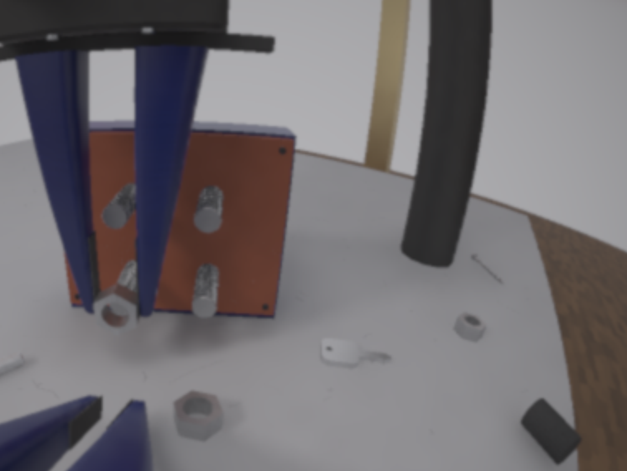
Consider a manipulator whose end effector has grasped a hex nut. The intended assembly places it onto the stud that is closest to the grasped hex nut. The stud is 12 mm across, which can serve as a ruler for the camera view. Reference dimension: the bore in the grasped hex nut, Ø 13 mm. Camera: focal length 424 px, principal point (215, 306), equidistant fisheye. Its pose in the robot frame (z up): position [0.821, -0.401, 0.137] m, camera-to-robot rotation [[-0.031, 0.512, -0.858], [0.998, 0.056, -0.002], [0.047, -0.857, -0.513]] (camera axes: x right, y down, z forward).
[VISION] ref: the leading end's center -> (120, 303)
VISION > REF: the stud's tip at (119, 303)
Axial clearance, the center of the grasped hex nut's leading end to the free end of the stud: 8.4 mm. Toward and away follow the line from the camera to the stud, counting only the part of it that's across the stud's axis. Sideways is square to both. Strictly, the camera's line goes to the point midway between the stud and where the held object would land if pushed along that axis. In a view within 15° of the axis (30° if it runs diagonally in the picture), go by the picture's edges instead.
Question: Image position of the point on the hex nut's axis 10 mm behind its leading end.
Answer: (115, 315)

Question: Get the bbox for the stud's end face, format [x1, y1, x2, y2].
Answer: [108, 293, 131, 313]

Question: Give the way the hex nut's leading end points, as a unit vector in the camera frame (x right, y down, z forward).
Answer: [0.03, -0.51, 0.86]

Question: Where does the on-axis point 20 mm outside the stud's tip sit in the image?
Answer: (110, 326)

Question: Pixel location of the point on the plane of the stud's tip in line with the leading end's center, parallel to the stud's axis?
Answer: (124, 294)

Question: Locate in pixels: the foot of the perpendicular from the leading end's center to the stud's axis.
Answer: (116, 312)

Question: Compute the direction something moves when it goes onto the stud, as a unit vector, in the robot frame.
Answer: [-1.00, 0.00, 0.00]

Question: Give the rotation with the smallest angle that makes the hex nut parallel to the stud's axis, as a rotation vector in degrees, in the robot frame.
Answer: [0, 0, 0]

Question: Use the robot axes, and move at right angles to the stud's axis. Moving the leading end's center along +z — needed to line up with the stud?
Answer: No

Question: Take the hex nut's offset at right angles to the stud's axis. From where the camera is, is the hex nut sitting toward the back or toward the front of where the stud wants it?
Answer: front

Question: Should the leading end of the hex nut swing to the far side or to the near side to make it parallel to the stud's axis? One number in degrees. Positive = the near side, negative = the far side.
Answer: 0

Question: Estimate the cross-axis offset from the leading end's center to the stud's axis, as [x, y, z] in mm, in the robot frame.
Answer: [0.0, -2.4, -4.9]
